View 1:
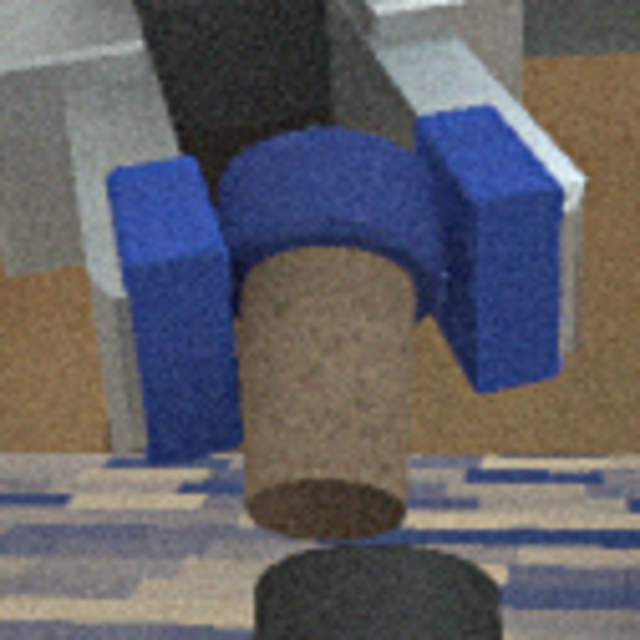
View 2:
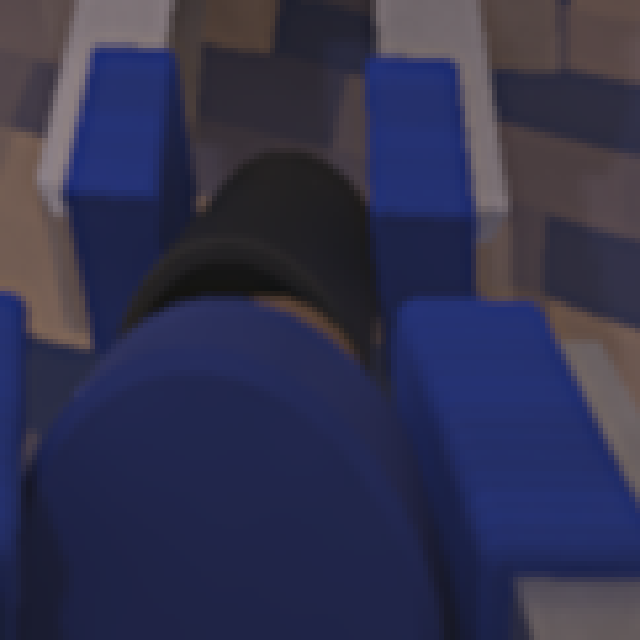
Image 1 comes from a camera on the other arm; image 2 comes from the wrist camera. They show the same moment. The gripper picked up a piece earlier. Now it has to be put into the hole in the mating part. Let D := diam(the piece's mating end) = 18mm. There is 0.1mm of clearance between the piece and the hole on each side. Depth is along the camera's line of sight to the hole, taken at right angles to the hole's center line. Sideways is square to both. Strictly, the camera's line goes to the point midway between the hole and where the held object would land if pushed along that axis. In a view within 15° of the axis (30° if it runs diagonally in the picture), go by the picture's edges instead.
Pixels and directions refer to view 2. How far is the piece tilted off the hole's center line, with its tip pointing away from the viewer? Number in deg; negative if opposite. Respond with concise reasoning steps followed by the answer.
If it were straight, the piece would be seen about 17° from end-on
It's seen about 17° from end-on
Its back end leans 17 - 17 = 0°
Answer: 0
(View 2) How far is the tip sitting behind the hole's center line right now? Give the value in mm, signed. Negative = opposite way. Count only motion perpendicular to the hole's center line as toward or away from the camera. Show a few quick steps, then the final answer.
View 2: tip at [280, 409], hole at [235, 387]
View 1: tip at [325, 512], hole at [376, 587]
Let g be the gap along the axis, d the offset away from view 2's camera, and s the offset to the right in view 2
s ≈ 3.9 mm
In view 2 it looks -0.7 mm out along the axis: 0.3 g + 0.95 d - 0.04 s = -0.7
In view 1 it looks 6.1 mm out along the axis: 0.95 g - 0.29 d - 0.11 s = 6.1
Solving: g = 6.1 mm, d = -2.5 mm
Answer: -2.5
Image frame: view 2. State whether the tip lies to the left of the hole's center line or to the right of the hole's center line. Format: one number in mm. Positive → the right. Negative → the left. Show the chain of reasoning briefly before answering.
Tip at [280, 409], hole at [235, 387]
Gap along the axis ≈ 6.1 mm
Pushed straight in, it lands at [288, 385]
Its miss has a component of 50.7 px to the right
Scale that way ≈ 13.01 px/mm
Offset = 50.7 / 13.01 = 3.9 mm
Answer: 3.9
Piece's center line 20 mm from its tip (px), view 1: [327, 315]
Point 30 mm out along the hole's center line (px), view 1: [370, 287]
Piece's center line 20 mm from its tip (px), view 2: [248, 512]
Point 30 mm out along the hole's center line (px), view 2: [169, 539]
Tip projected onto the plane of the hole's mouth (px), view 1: [325, 582]
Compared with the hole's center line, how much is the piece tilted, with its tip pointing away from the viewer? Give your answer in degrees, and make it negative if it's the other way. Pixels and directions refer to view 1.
0
